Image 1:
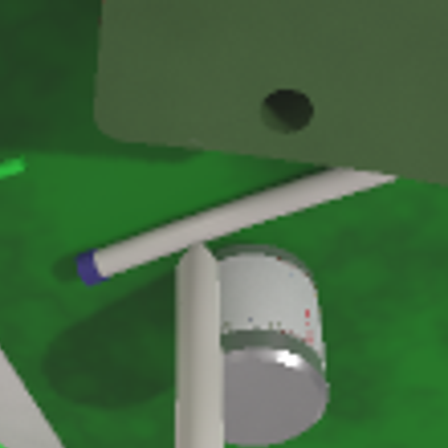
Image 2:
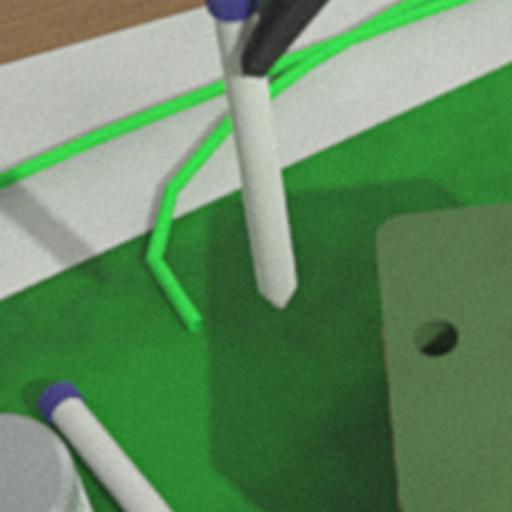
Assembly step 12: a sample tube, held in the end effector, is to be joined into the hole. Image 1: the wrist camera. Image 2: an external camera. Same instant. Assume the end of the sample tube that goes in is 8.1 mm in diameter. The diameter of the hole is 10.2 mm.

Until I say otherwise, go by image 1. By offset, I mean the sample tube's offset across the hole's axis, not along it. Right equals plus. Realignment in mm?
18.7 mm
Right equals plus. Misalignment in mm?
-18.7 mm
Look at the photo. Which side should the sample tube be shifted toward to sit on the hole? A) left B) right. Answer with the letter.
B
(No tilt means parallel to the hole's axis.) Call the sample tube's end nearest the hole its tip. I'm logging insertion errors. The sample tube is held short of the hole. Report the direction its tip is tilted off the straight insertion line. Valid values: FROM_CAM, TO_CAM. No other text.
FROM_CAM
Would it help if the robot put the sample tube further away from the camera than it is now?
No
